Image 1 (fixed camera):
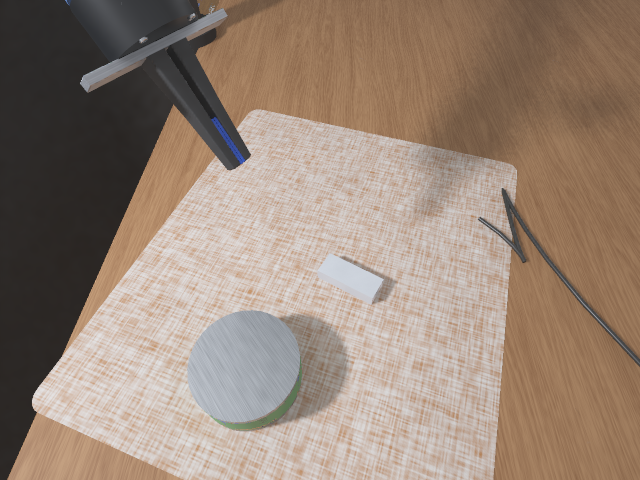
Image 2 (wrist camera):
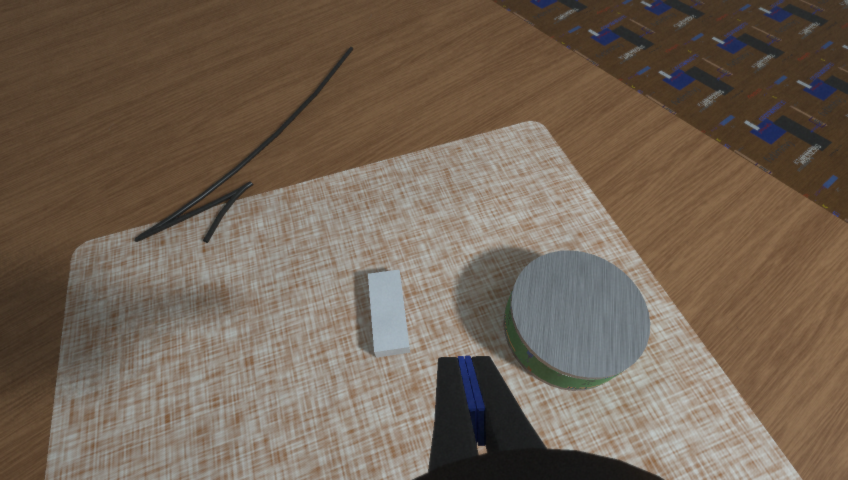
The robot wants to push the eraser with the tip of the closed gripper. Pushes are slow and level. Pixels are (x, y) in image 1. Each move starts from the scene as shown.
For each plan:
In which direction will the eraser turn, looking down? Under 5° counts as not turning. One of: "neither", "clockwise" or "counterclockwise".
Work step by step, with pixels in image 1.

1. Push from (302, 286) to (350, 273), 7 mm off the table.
Center of mass: (349, 278)
Looking along the push, its line passes 4 mm left of the center of mass.
The fingertip meets that side 43° from head-on, so it slides along it, and the force ends up left of the center of mass.
That turns it clockwise.
Answer: clockwise

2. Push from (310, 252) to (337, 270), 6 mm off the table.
Center of mass: (349, 278)
The line of the push goes through the center of mass.
That leaves almost no lever to turn it.
Answer: neither
